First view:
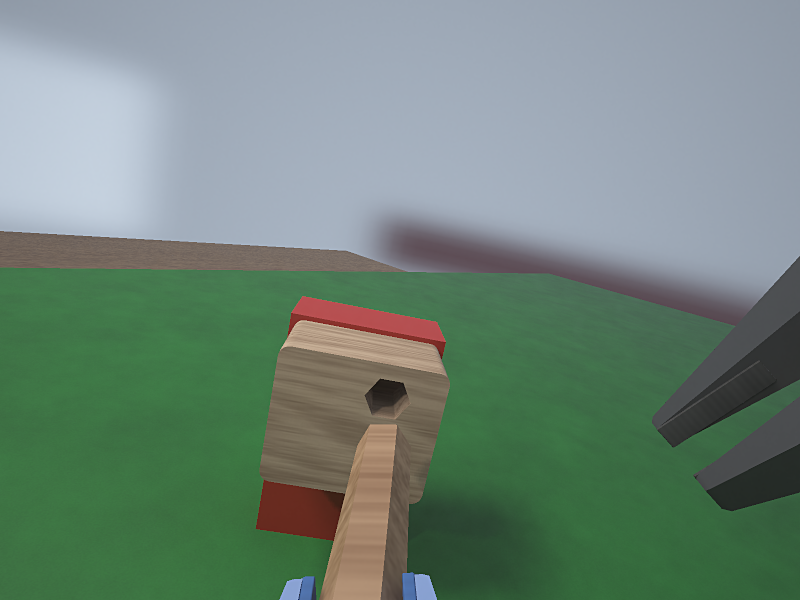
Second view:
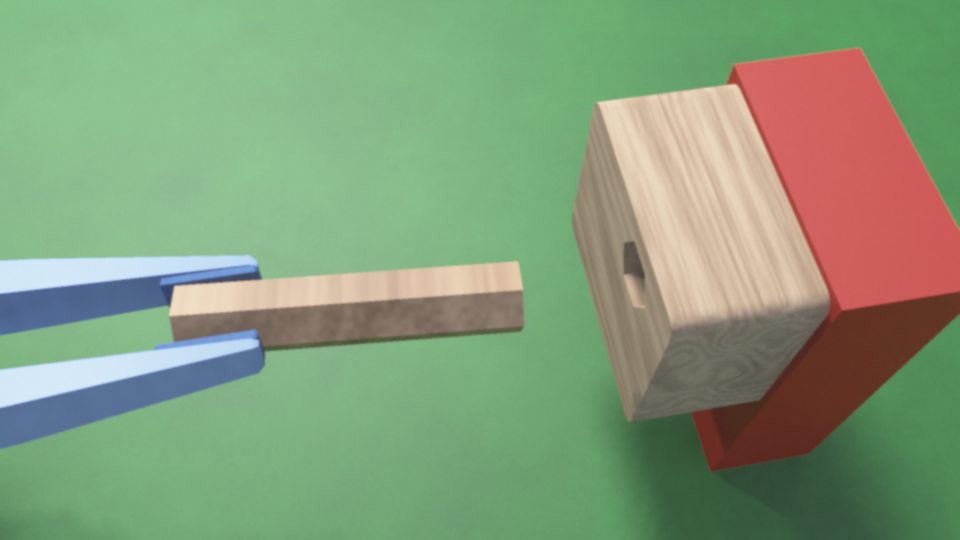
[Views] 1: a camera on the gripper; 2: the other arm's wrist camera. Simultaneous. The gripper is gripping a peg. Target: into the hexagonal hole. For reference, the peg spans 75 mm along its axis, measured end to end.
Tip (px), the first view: [383, 446]
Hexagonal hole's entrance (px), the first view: [387, 399]
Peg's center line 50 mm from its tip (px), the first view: [367, 564]
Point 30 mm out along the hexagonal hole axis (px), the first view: [389, 441]
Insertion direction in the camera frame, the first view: [-0.04, -0.24, 0.97]
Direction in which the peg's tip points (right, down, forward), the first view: [0.05, -0.22, 0.97]
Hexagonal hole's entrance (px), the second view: [633, 274]
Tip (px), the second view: [519, 297]
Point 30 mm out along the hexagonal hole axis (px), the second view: [502, 294]
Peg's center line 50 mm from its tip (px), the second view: [296, 313]
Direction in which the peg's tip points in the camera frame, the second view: [1.00, -0.07, 0.06]
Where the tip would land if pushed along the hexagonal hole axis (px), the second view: [629, 280]
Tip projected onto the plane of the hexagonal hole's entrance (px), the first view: [382, 409]

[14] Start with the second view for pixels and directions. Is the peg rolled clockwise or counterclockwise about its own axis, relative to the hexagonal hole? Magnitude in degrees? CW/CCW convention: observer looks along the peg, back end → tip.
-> Counterclockwise, 13 degrees

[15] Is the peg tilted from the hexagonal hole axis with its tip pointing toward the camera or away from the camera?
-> Toward

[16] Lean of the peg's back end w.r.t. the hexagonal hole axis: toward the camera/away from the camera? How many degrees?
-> Away, 2 degrees

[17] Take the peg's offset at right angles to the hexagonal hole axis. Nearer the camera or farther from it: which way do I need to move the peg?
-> Nearer the camera.

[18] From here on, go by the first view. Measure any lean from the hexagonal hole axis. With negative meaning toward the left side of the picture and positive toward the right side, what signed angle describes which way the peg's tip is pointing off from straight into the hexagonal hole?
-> +5°
